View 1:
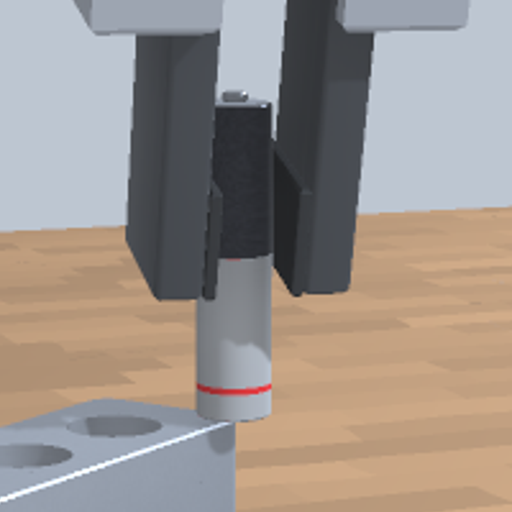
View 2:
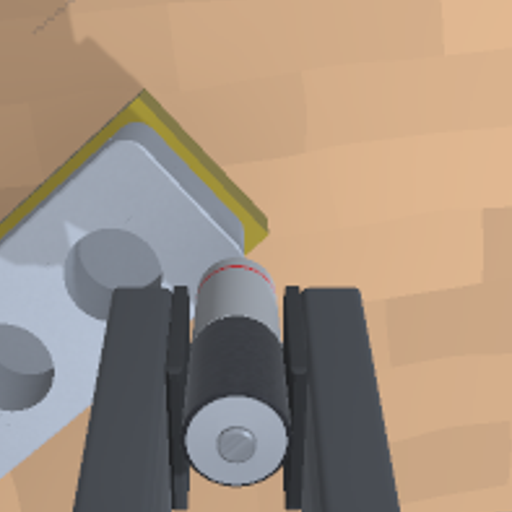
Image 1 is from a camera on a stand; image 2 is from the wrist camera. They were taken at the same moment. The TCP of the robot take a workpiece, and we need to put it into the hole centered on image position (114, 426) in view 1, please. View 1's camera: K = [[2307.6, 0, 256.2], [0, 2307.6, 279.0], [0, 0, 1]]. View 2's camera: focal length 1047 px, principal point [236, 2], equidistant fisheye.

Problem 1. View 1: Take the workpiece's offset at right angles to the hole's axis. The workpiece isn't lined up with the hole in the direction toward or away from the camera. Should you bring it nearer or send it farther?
Nearer
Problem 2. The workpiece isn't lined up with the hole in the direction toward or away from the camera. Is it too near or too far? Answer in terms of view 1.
Too far
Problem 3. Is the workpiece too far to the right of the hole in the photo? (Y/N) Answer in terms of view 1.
Y
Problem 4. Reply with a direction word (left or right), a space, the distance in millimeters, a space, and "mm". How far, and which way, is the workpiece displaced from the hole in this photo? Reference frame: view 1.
right 16.7 mm
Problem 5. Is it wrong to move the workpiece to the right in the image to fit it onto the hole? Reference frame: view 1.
Yes
